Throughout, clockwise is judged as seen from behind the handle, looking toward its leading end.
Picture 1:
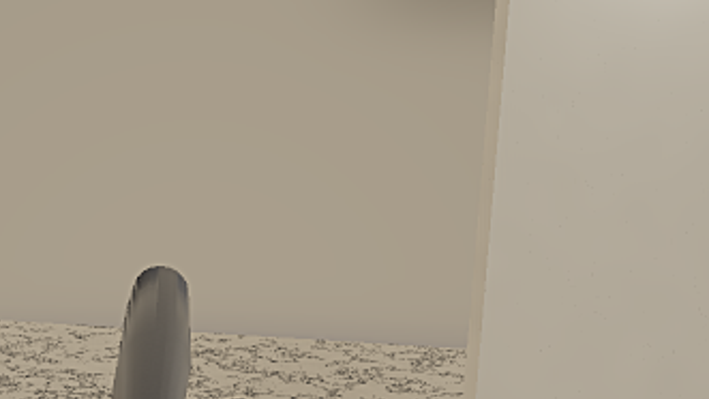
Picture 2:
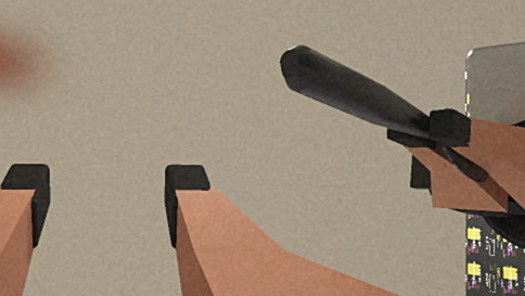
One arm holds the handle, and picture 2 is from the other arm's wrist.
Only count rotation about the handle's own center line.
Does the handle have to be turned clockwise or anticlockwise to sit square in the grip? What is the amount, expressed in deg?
Anticlockwise, 16.9°
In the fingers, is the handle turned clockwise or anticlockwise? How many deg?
Clockwise, 16.9°
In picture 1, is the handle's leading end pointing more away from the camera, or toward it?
Away
